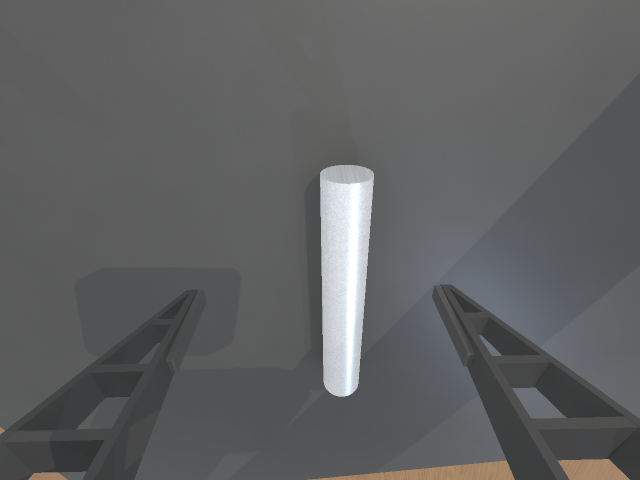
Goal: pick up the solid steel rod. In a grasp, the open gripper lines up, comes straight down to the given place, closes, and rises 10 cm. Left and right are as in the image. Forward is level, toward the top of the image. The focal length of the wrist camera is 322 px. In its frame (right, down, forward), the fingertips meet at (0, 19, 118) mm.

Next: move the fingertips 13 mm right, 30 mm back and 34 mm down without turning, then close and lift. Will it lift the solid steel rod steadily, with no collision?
Yes.

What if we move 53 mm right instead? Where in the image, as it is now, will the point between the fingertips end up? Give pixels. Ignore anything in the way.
(464, 291)

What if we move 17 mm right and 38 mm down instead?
(353, 238)

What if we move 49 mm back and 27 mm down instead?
(318, 331)
